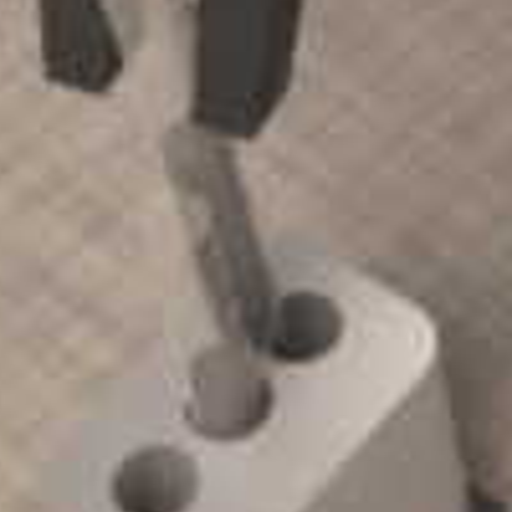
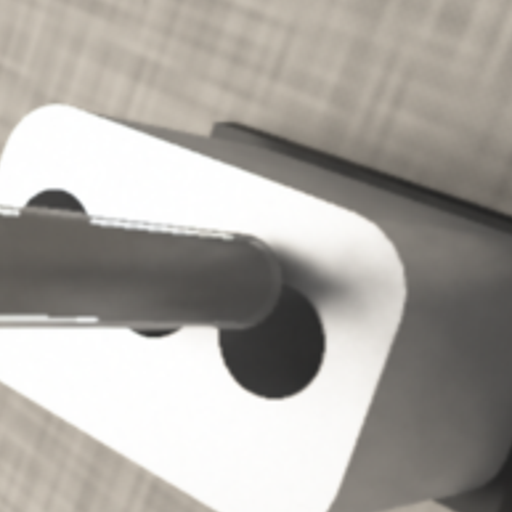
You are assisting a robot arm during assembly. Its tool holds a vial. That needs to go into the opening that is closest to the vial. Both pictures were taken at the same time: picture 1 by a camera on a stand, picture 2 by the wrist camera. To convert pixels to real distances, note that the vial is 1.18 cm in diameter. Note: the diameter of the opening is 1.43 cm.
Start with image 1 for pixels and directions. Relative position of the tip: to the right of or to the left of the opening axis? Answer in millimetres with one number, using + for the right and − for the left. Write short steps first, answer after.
Tip at (250, 329), opening at (300, 327)
Gap along the axis ≈ 1.3 mm
Pushed straight in, it lands at (251, 334)
Its miss has a component of 48.2 px to the left
Scale that way ≈ 6.22 px/mm
Offset = 48.2 / 6.22 = 7.7 mm
So: -7.7
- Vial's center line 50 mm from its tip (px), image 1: (191, 139)
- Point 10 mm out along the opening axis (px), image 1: (290, 292)
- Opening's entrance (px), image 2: (270, 340)
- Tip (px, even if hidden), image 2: (241, 279)
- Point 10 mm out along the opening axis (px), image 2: (227, 341)
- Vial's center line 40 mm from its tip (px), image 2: (35, 266)
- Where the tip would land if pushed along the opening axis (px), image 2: (246, 280)
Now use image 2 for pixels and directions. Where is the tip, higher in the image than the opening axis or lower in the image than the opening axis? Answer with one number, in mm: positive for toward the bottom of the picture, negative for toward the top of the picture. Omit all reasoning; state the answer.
-7.3
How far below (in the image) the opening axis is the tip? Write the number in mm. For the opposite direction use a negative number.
-7.3
